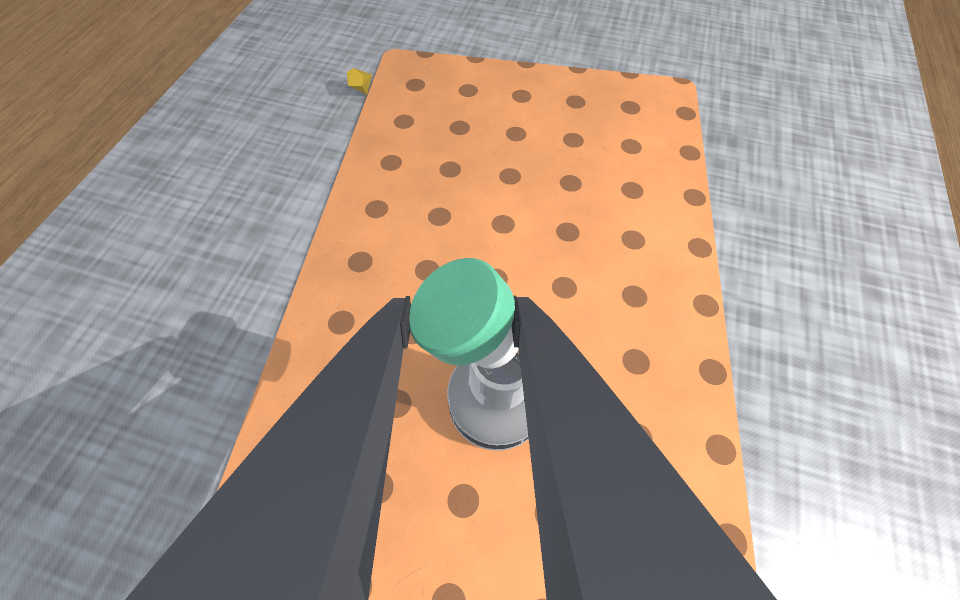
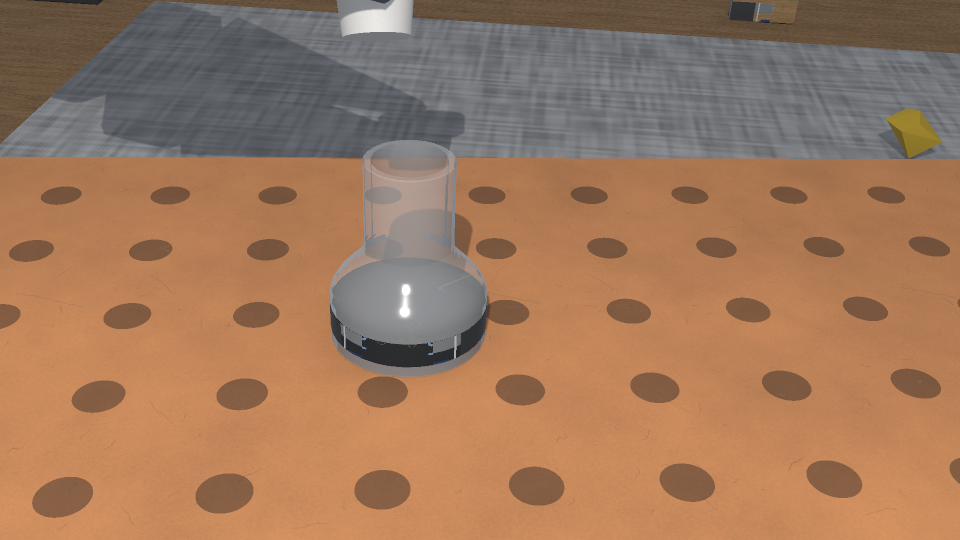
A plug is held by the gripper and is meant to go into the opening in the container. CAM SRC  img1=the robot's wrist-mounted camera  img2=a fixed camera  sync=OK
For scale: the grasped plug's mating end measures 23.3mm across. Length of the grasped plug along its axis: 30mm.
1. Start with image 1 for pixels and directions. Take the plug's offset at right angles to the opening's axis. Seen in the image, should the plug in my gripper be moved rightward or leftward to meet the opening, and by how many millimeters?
Rightward, 4.1 mm
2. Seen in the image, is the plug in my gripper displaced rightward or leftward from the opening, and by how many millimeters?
Leftward, 4.1 mm
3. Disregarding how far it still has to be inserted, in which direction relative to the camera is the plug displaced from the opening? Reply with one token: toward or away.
toward
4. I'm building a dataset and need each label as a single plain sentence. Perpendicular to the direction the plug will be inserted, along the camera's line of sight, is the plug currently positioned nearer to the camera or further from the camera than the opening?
It is positioned nearer to the camera.
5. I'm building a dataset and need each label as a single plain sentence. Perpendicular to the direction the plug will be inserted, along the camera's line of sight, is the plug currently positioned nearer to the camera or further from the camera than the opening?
It is positioned nearer to the camera.
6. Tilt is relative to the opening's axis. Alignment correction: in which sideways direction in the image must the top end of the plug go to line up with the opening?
Right
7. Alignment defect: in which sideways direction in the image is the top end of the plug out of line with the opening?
Left
